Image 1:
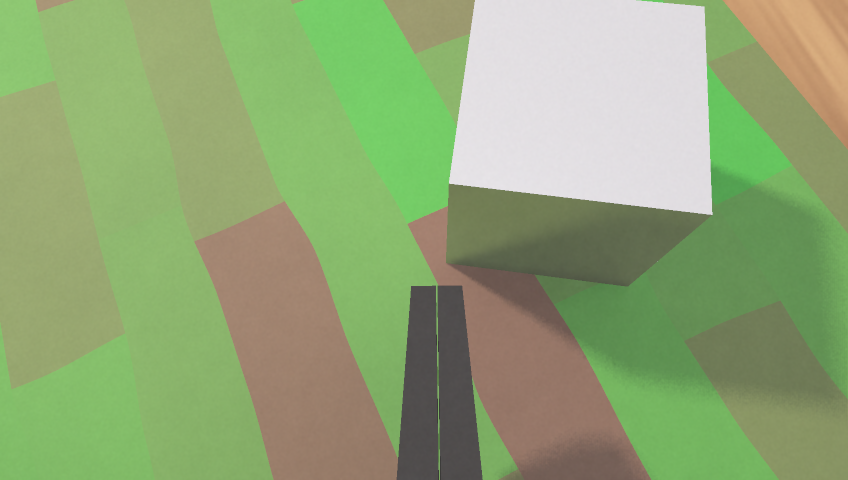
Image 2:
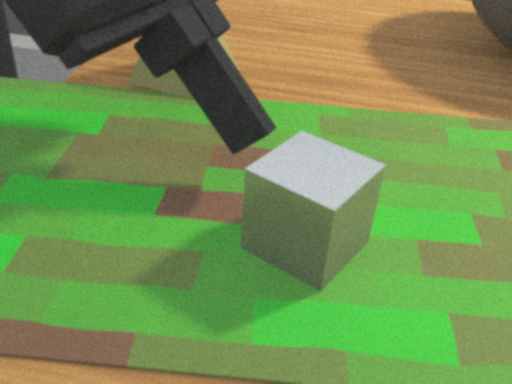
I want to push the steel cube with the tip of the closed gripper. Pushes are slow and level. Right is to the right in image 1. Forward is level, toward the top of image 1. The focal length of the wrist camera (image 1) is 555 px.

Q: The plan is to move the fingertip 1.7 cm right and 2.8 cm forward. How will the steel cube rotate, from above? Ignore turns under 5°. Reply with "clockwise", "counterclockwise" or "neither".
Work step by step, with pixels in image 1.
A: The push goes from (437, 349) to (530, 194).
In image 1, it goes mostly up.
The center of mass is at (559, 150). Projected to the push's height, it's at (565, 135).
The push's line passes through the center of mass.
Pushing up, through the center of mass, slides it with almost no turn.
Answer: neither

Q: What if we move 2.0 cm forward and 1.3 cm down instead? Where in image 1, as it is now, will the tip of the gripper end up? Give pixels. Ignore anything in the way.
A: (436, 258)

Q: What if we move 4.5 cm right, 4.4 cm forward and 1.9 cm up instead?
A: (721, 45)

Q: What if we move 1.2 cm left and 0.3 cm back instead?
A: (360, 366)
